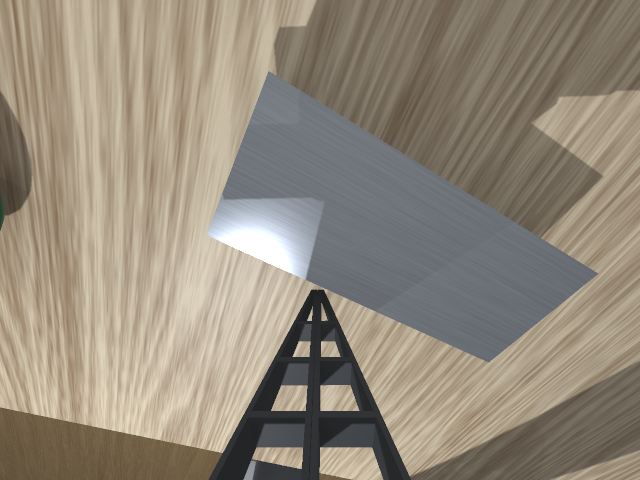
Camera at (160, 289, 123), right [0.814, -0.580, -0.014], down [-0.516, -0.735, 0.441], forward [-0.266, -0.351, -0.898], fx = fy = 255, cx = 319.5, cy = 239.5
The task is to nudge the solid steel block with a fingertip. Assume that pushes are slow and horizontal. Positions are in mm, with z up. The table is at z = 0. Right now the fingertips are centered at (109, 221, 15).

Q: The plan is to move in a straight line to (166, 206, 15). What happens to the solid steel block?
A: It slides, and turns counterclockwise by about 25° (seen from above).
